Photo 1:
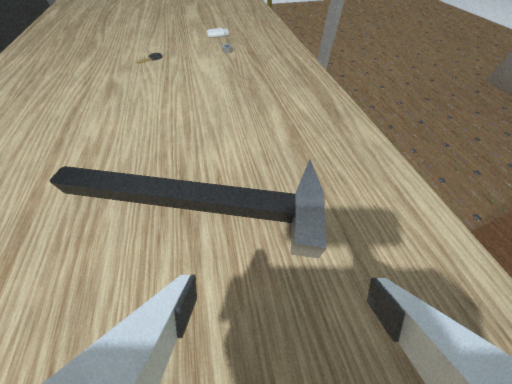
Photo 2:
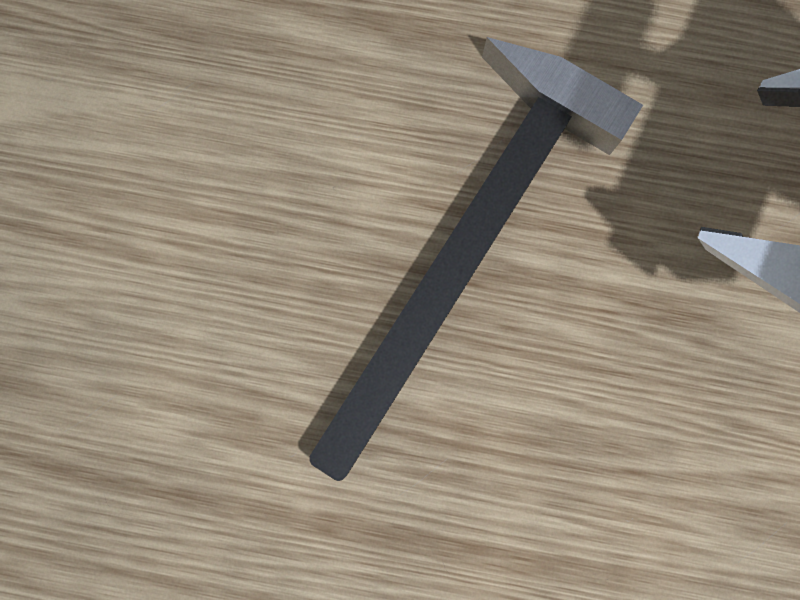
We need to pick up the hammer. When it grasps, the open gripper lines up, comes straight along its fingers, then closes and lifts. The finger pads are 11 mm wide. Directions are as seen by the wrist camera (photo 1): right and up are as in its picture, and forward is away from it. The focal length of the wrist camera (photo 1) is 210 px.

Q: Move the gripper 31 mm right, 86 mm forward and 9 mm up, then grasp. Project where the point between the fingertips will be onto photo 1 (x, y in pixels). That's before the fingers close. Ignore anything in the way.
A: (308, 225)

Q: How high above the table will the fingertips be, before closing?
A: 10 mm

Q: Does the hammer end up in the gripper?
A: Yes.

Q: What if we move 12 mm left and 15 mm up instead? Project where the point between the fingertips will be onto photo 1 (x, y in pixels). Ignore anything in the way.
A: (249, 247)

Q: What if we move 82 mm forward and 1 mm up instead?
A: (268, 237)

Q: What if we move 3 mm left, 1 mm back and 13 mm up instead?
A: (275, 252)

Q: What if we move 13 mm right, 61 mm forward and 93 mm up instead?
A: (290, 103)

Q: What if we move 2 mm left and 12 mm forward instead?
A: (275, 275)

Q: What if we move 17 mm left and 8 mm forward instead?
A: (236, 279)
